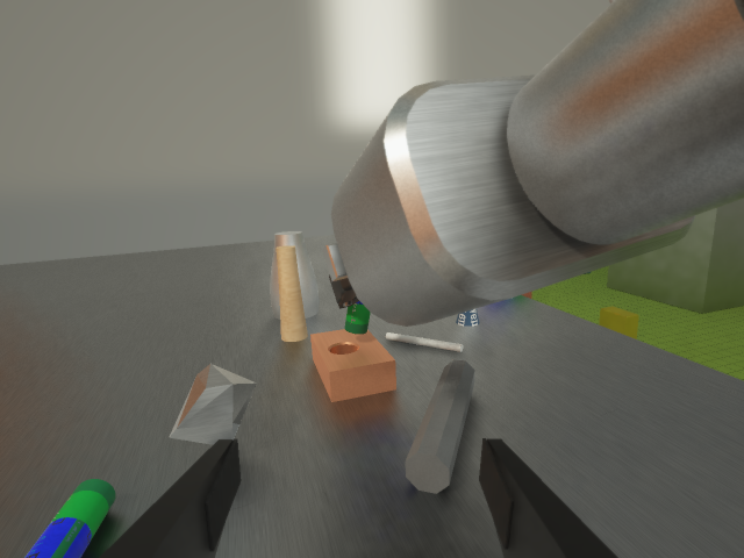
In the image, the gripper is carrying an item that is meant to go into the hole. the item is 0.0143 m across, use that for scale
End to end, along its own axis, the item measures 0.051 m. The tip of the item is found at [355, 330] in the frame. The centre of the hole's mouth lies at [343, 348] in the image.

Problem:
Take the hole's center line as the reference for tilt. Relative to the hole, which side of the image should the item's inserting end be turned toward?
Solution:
Right
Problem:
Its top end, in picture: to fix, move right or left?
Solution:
left
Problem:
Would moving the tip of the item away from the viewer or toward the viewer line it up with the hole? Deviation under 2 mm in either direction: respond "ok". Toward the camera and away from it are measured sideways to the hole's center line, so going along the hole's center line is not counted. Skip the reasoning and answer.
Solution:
Toward
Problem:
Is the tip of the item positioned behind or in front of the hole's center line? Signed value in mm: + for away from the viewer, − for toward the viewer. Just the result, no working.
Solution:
7.1
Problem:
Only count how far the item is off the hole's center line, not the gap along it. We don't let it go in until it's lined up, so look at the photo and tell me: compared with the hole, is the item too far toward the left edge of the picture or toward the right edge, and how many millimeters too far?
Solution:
Toward the right edge, 8.2 mm
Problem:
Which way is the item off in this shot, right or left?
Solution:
It's off to the right.
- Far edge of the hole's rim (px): [343, 342]
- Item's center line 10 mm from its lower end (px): [358, 315]
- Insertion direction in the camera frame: [0.05, 0.97, 0.24]
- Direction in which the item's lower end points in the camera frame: [-0.15, 0.95, 0.26]
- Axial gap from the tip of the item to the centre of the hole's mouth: 8.4 mm
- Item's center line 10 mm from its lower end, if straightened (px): [354, 314]
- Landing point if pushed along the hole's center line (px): [356, 342]
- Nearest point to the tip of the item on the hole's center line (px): [342, 335]
